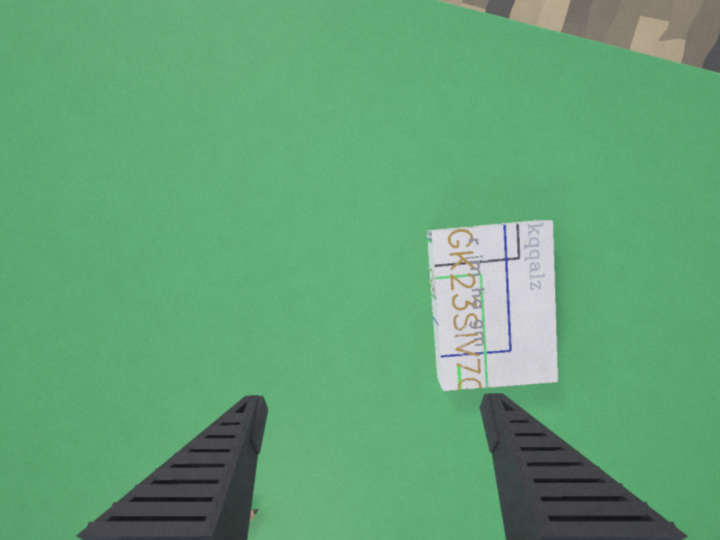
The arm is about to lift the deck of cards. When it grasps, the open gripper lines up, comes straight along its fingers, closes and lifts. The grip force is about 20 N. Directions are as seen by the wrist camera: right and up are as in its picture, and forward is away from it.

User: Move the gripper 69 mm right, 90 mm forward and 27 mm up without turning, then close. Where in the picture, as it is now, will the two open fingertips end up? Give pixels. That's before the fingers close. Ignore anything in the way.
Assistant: (425, 302) and (554, 300)

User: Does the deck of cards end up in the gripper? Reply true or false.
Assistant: true

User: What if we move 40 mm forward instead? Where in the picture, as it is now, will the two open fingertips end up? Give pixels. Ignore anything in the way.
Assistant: (287, 371) and (453, 370)

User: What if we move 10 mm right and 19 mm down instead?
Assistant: (296, 458) and (511, 457)

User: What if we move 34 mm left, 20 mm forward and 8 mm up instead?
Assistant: (192, 364) and (378, 362)
